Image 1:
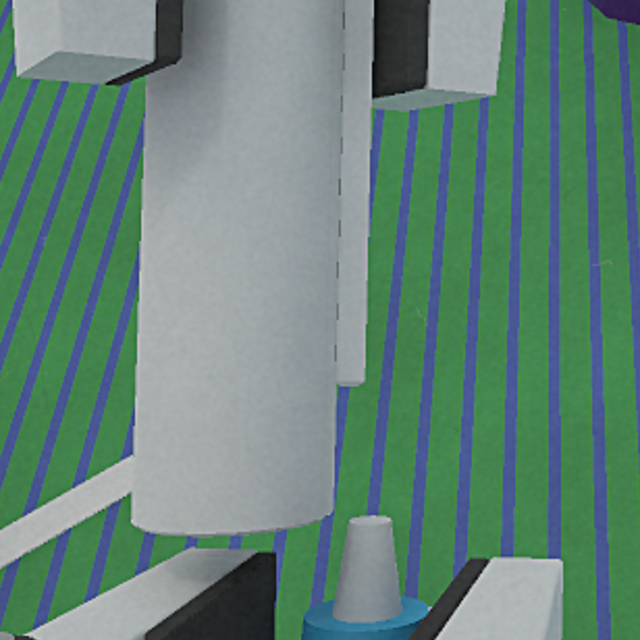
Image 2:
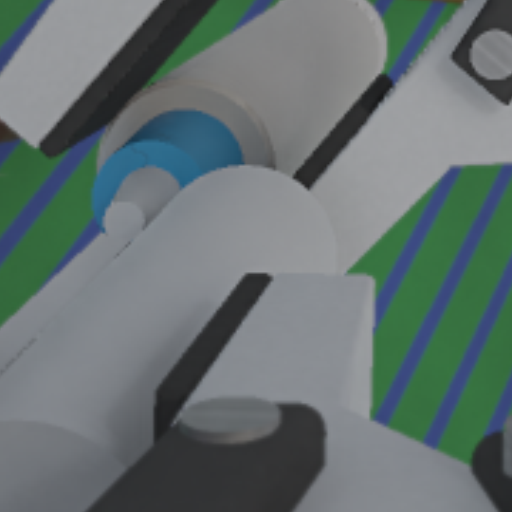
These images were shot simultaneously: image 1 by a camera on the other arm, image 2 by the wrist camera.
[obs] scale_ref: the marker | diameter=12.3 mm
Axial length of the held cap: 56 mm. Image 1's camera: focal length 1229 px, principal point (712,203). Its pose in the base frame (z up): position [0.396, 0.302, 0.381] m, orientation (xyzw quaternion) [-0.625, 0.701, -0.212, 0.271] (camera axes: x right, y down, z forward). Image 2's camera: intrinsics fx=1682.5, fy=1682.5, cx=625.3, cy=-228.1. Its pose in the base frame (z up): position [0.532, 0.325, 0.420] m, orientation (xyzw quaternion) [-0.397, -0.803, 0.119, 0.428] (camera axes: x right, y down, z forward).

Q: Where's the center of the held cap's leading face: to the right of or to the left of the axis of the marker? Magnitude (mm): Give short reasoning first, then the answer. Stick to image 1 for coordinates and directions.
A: Leading end at (235,517), marker at (370,520)
Gap along the axis ≈ 1.1 mm
Pushed straight on, it lands at (234,530)
Its miss has a component of 135.7 px to the left
Scale that way ≈ 11.8 px/mm
Offset = 135.7 / 11.8 = 11.5 mm
Final answer: Left, 11.5 mm
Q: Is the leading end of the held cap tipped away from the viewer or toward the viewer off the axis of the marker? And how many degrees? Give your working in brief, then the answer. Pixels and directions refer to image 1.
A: If it were straight, the held cap would be seen about 78° from end-on
It's seen about 79° from end-on
Its tail end leans 79 - 78 = 1° away from the viewer, so its leading end points toward the viewer
Final answer: Toward, 1 degree
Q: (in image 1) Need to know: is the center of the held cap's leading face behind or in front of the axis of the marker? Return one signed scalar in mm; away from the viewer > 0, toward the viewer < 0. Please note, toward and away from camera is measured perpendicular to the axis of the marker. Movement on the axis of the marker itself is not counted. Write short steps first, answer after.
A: Image 1: leading end at (235,517), marker at (370,520)
Image 2: leading end at (246,255), marker at (124,221)
Let g be the gap along the axis, d the offset away from image 1's camera, and s the offset to the right in image 1
s ≈ -11.5 mm
In image 1 it looks 0.7 mm out along the axis: 0.98 g + 0.22 d + 0.01 s = 0.7
In image 2 it looks -5.8 mm out along the axis: 0.37 g + 0.82 d + 0.44 s = -5.8
Solving: g = 1.2 mm, d = -1.4 mm
Final answer: -1.4
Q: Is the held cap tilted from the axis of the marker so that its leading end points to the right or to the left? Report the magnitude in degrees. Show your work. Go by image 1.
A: Leading end at (235,517)
30 mm back along its center line: (245,174)
If it were straight, that would be at (247,174)
The difference has a component of 2.8 px to the left
At about 12.08 px/mm, that's 2.8 / 12.08 = 0.2 mm
Its tail end leans asin(0.2 / 30) = 0° that way
Final answer: 0 degrees
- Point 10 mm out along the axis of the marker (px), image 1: (373,410)
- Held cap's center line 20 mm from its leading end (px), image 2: (187,334)
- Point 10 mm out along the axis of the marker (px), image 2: (88,252)
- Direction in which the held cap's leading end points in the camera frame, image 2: [0.00, -0.02, 1.00]
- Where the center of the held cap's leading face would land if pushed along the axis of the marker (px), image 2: (249,252)
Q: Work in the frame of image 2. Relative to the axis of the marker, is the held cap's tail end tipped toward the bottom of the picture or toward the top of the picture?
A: Down
